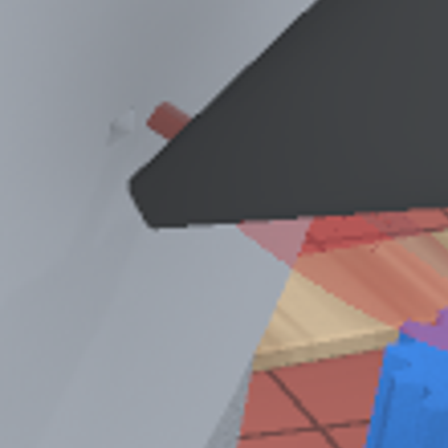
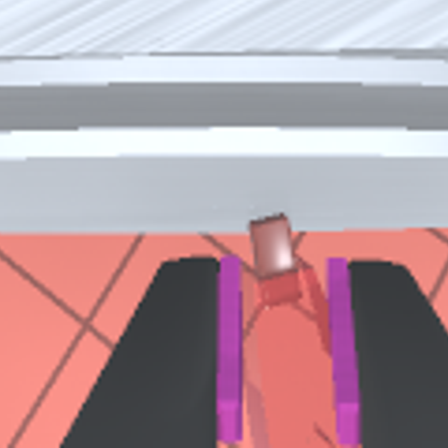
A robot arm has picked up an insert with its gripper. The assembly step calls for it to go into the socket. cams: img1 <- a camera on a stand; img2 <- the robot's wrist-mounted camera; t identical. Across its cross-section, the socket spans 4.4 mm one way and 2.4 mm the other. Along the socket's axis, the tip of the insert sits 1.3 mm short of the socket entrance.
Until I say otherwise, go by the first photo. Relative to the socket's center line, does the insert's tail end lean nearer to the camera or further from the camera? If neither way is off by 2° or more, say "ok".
further
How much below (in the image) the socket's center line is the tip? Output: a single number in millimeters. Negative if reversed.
-2.2
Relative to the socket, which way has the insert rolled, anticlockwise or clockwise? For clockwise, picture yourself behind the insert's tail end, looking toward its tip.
clockwise
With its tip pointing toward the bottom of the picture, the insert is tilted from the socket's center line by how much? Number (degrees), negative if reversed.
-13
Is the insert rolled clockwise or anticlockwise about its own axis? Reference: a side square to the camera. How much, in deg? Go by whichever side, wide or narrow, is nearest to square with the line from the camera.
Hard to tell from this view: somewhere between 6° anticlockwise and 47° anticlockwise. I'd look again from closer, or from another side.
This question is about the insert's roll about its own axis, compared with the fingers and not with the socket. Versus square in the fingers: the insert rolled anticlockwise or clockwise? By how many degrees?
18° clockwise
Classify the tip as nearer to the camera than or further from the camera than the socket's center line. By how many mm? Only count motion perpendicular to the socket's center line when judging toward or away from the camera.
2.8 mm further
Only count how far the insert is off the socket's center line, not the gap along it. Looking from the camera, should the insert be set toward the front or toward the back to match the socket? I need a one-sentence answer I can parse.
It should be set toward the front.
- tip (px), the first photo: [155, 113]
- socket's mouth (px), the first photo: [121, 127]
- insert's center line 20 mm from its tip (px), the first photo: [346, 239]
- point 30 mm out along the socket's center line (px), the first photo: [430, 243]
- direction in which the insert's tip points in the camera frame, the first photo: [-0.81, -0.57, 0.15]
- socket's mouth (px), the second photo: [233, 205]
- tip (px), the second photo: [268, 219]
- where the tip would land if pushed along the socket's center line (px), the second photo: [267, 205]
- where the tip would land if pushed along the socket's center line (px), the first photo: [142, 108]
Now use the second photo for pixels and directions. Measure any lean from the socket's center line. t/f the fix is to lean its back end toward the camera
true
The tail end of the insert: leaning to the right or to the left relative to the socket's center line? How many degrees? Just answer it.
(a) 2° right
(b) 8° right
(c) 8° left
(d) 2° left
b
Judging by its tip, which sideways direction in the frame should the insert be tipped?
Right
